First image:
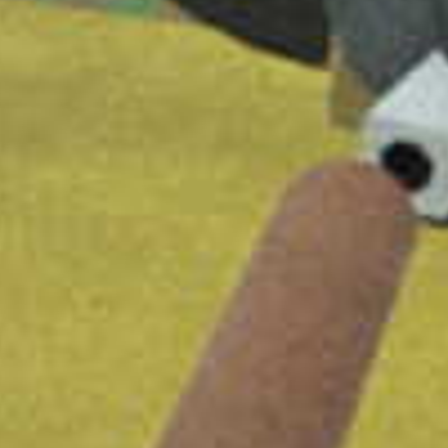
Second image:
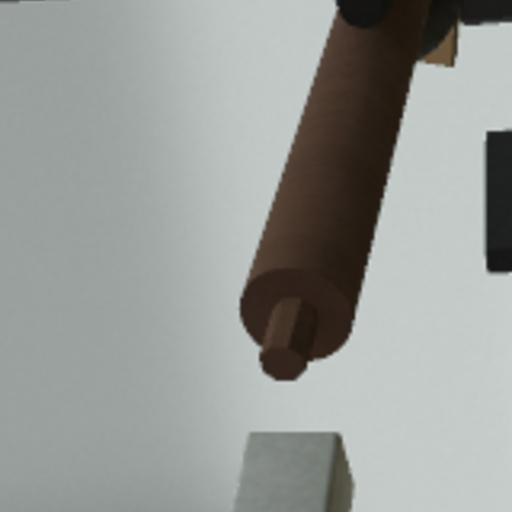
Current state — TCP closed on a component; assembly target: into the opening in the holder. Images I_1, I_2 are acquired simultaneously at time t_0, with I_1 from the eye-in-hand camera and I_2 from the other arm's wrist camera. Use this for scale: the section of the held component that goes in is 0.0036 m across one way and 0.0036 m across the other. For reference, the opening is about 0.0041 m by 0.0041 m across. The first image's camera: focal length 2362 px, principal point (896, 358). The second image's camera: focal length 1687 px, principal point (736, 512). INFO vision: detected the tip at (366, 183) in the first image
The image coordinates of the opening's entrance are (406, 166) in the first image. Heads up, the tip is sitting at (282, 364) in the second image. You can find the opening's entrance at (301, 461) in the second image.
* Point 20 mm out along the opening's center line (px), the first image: (302, 272)
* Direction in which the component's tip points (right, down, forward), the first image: [-0.03, -0.46, 0.89]
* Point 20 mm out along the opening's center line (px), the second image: (333, 276)
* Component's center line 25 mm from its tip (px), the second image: (328, 202)
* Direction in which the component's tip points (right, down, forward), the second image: [0.03, 0.66, -0.75]
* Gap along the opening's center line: 10.7 mm
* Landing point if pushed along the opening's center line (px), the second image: (262, 468)
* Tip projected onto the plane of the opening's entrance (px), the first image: (419, 131)
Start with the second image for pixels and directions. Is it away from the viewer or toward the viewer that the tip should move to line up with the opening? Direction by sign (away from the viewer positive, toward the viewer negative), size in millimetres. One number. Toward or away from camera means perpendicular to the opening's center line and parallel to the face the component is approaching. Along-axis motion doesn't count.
-1.6
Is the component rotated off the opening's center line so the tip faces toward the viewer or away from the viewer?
Toward
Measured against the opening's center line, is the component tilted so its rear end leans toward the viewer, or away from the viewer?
Away
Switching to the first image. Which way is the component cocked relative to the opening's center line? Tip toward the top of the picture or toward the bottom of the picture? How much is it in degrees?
1.7 degrees up
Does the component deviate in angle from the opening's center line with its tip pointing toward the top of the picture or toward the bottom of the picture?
Up
